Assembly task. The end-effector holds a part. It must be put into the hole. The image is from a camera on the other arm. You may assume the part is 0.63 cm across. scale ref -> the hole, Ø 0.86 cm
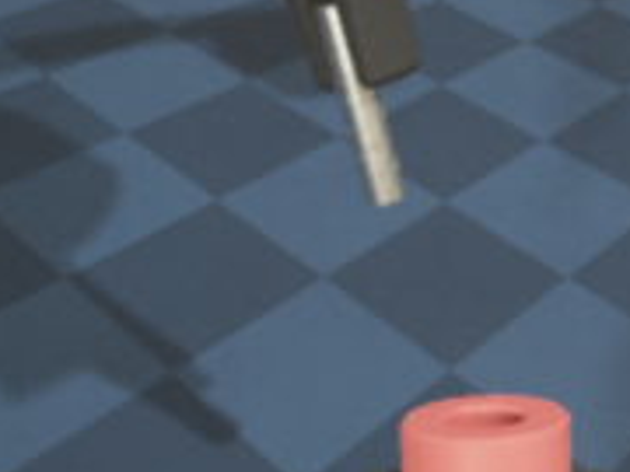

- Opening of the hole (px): (485, 416)
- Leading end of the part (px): (386, 198)
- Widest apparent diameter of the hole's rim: 80 px
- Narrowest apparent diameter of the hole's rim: 21 px
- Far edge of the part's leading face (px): (386, 193)
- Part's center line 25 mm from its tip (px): (345, 43)
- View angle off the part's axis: 75°
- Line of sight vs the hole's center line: 75°
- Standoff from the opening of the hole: 20 mm
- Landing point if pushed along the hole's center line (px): (389, 330)

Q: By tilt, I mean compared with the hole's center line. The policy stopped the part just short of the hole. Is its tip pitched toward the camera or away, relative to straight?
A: Its tip is pitched away from the camera.

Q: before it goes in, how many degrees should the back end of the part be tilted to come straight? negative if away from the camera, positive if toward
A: -12°

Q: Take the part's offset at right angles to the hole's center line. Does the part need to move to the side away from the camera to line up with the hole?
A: No

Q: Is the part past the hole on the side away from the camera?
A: Yes

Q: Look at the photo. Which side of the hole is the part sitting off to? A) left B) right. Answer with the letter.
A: A

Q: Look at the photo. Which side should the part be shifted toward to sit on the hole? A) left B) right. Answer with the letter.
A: B

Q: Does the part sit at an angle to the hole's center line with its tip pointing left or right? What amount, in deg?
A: Right, 13°
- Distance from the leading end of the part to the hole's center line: 54 mm
